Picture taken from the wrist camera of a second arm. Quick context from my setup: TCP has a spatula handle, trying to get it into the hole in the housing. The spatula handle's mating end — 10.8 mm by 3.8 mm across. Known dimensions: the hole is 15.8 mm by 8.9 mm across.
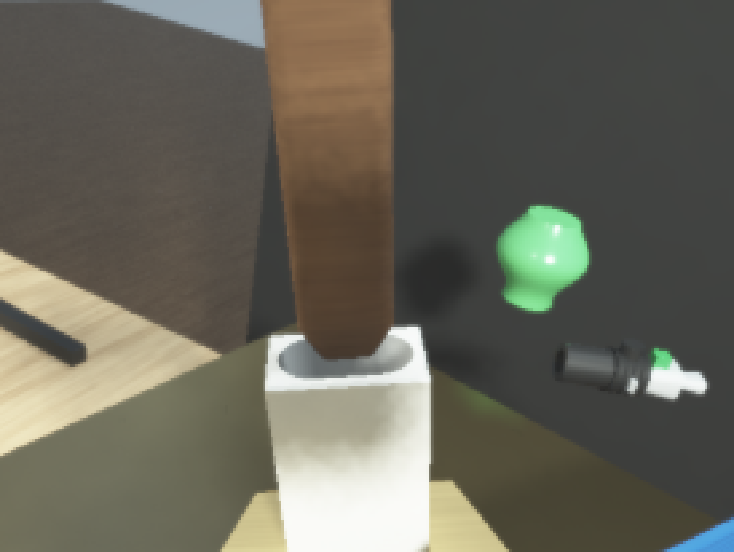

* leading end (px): (347, 352)
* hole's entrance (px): (345, 355)
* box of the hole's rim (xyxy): [278, 333, 413, 379]
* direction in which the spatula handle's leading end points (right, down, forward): [0.05, 0.74, 0.67]
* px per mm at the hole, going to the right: 8.6
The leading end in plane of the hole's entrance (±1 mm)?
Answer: yes
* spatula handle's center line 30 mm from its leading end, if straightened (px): (330, 81)
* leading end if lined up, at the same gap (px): (345, 353)
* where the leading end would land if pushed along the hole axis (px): (347, 354)
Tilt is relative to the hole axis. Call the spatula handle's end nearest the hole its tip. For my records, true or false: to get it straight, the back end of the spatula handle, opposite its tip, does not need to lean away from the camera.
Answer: False
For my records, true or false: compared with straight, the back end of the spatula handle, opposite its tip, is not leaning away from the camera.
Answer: True
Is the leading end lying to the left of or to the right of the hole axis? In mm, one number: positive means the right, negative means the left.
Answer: 0
